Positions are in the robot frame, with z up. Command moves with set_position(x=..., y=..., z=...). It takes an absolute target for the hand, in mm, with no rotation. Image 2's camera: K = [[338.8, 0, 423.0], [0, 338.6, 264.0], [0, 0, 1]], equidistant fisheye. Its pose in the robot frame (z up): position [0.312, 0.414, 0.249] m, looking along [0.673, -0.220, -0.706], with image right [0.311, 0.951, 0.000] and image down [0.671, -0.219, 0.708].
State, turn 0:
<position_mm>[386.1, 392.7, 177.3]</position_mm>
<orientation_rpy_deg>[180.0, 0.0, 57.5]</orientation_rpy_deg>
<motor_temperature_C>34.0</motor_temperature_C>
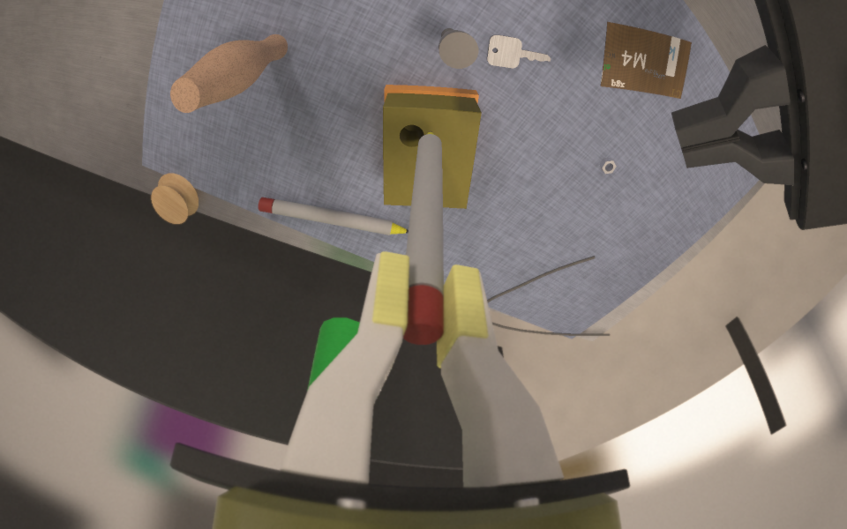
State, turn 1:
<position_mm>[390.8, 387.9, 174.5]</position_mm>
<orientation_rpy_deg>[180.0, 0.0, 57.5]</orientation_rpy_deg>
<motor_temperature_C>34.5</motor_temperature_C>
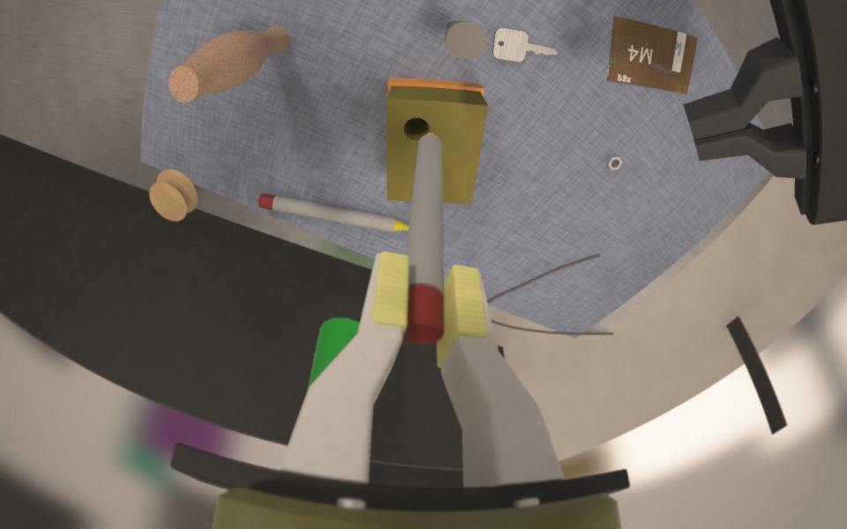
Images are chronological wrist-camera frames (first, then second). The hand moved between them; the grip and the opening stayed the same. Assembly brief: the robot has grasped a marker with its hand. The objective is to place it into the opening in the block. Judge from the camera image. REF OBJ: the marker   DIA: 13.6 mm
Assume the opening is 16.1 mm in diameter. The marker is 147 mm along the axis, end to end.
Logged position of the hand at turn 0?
[386.1, 392.7, 177.3]
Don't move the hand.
set_position(x=390.8, y=387.9, z=174.5)
